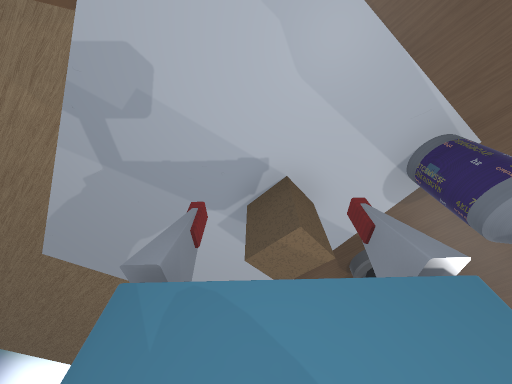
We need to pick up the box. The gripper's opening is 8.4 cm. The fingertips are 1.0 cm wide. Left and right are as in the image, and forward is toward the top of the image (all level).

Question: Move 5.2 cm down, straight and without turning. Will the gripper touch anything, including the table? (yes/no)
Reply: no
